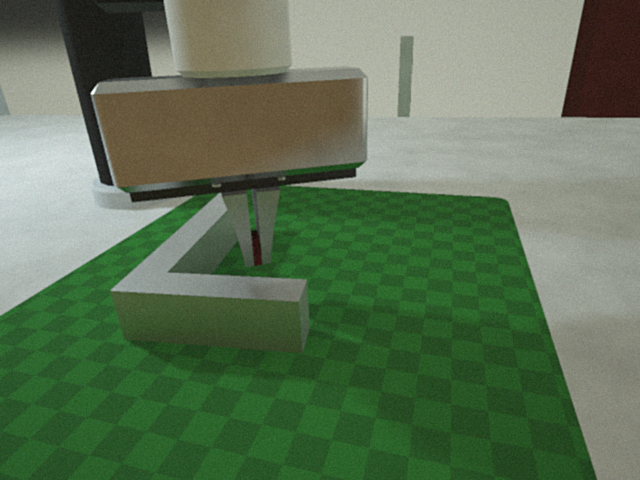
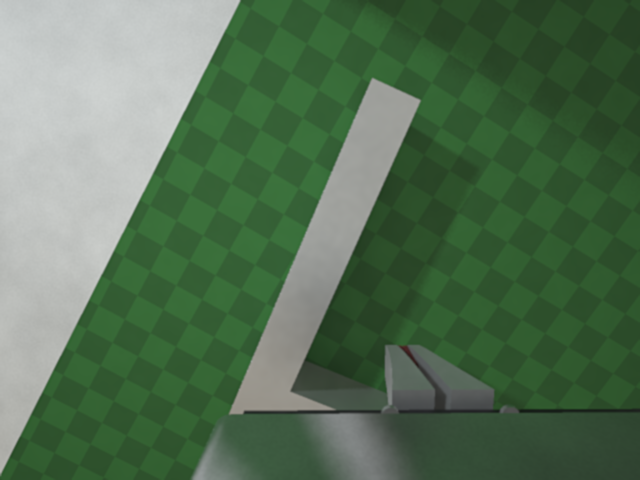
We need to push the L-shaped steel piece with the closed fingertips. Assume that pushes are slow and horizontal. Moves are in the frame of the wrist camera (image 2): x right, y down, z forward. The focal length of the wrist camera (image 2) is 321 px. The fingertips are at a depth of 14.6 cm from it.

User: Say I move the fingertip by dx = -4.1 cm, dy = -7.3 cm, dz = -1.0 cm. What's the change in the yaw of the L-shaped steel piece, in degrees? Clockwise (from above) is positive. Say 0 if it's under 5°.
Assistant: -18

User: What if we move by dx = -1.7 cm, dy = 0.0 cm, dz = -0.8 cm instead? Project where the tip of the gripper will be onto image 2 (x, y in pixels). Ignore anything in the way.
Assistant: (365, 365)

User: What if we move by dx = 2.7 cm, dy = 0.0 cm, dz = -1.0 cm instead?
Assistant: (470, 368)

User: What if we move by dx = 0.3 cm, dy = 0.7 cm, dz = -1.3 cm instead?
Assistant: (417, 387)

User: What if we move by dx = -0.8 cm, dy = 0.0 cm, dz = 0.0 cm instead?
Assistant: (383, 359)
